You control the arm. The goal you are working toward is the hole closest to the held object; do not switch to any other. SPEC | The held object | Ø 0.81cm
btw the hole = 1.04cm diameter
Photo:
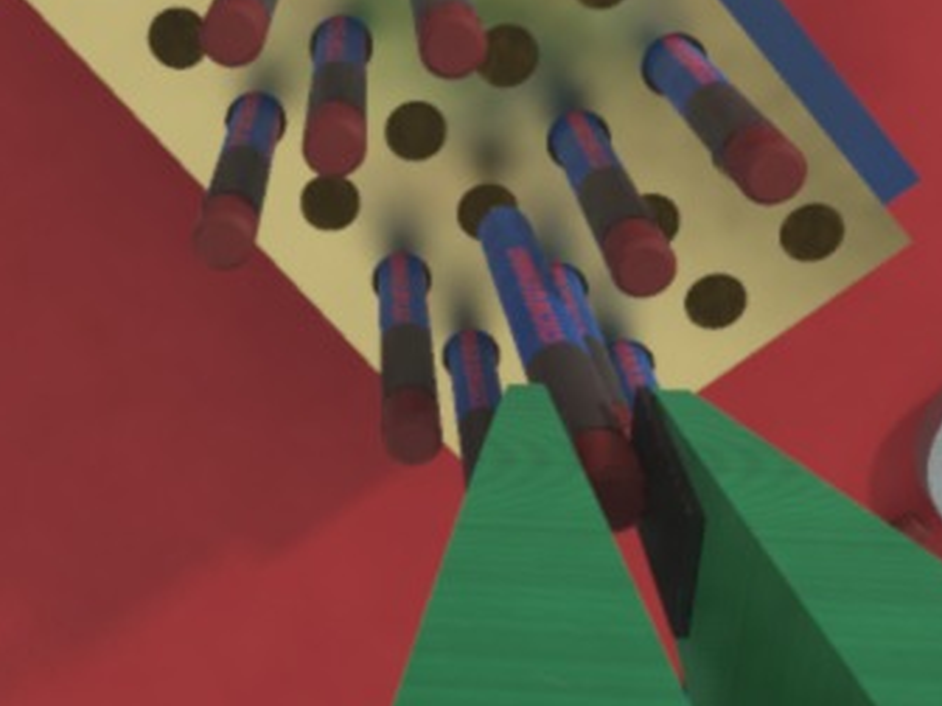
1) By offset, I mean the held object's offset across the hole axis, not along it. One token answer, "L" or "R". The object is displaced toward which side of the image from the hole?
R

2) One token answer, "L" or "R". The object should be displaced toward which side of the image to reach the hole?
L

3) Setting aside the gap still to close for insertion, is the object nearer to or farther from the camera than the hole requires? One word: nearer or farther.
nearer

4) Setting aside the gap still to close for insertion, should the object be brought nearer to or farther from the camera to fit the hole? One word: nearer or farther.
farther

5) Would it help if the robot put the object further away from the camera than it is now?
Yes

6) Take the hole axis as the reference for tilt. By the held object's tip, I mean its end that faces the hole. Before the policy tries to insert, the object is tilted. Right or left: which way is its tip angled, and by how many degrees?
Left, 2 degrees

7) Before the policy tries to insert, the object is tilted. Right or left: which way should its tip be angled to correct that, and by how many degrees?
Right, 2 degrees

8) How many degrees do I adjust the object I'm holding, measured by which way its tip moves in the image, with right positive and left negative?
2°
